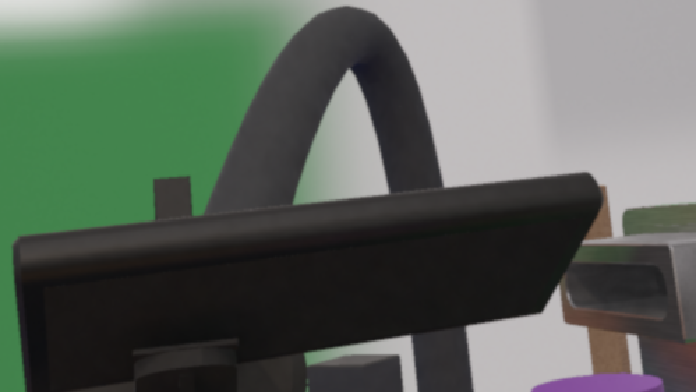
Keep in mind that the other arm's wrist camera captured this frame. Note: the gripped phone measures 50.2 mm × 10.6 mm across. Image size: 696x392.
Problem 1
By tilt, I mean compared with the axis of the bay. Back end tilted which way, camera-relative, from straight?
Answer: Toward the camera.
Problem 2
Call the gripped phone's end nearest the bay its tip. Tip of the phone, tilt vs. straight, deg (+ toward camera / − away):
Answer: -3.5°
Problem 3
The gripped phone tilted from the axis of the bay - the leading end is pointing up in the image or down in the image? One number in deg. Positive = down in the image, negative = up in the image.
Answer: -1.2
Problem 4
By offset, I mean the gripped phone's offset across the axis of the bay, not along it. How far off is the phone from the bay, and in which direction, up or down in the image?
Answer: 11.2 mm up
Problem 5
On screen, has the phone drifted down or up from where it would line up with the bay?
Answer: Up
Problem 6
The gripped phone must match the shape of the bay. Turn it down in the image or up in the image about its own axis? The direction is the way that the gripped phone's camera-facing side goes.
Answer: Down
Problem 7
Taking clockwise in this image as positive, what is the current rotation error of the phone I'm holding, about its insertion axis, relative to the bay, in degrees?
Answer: -34.4°
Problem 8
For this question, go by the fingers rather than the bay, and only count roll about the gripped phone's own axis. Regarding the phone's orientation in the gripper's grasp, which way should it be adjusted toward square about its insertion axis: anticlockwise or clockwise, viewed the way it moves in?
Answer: Clockwise
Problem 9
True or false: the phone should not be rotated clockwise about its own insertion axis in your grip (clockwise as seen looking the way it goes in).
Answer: False
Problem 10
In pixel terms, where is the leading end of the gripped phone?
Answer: (565, 246)
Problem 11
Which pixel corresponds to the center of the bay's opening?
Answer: (611, 288)
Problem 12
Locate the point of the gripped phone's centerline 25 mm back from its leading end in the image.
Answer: (471, 259)
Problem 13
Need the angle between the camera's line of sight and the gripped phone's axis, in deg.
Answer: 61.6
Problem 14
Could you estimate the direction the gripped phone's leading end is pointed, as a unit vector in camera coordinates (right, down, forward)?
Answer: [0.94, -0.06, 0.33]
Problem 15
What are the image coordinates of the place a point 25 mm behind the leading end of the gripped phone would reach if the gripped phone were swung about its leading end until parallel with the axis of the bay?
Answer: (468, 257)
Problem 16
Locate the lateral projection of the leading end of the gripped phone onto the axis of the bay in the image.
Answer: (570, 293)
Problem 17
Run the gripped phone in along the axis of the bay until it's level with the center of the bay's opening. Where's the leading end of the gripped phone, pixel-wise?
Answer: (606, 241)
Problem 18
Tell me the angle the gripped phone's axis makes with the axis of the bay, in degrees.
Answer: 3.7
